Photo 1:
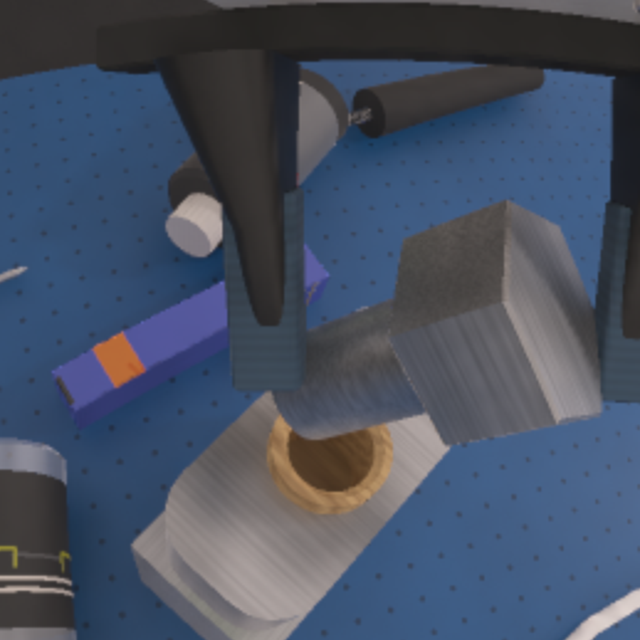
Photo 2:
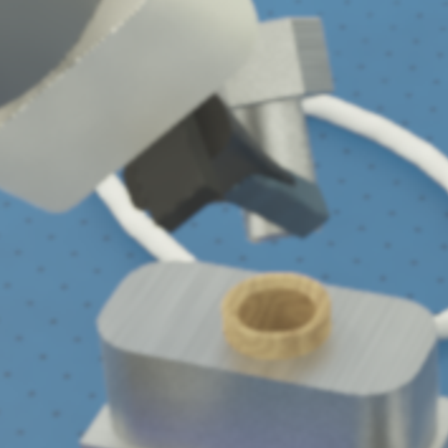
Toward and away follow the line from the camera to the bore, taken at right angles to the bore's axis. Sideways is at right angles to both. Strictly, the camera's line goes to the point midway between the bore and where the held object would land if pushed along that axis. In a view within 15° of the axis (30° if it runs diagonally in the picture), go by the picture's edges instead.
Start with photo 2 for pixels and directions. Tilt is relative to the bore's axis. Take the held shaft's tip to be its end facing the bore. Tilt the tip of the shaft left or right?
Left
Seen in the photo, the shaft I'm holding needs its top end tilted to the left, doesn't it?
No
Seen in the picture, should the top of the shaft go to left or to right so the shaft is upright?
right
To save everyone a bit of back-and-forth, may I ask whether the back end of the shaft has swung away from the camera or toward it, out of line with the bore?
Away
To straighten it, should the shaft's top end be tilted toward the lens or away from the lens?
Toward the lens, 34 degrees.
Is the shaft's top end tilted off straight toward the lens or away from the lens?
Away from the lens, 34 degrees.
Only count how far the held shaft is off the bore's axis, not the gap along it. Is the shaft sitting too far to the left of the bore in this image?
No
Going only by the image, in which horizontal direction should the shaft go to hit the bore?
Leftward
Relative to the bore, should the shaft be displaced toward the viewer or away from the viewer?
Away from the viewer
